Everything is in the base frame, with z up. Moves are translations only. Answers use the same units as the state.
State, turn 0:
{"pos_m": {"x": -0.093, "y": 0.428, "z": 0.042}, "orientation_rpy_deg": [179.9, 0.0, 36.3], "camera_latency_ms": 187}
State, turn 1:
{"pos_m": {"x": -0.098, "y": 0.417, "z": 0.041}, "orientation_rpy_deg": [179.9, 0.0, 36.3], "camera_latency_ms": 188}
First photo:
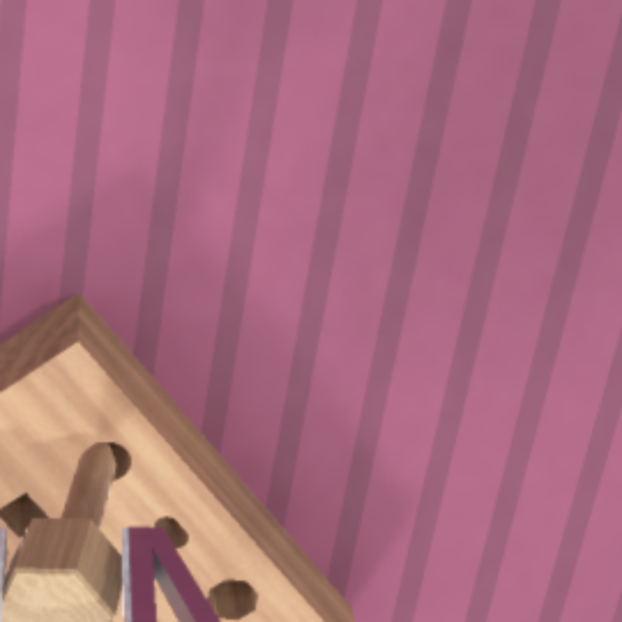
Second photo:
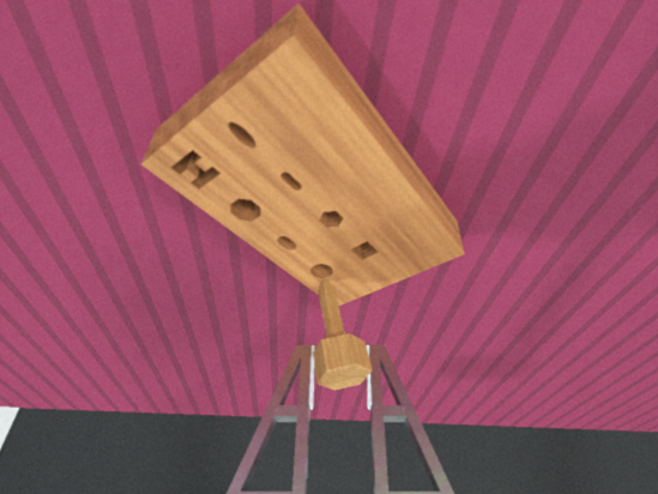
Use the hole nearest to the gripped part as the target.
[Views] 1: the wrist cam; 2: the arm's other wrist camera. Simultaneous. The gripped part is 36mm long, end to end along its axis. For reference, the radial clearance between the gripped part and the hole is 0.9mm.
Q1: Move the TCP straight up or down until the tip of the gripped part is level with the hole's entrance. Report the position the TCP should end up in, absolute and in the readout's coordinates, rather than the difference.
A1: {"x": -0.098, "y": 0.417, "z": 0.039}
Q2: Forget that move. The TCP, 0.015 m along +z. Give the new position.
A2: {"x": -0.098, "y": 0.417, "z": 0.056}
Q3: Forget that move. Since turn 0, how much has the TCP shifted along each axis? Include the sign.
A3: {"x": -0.005, "y": -0.011, "z": -0.001}
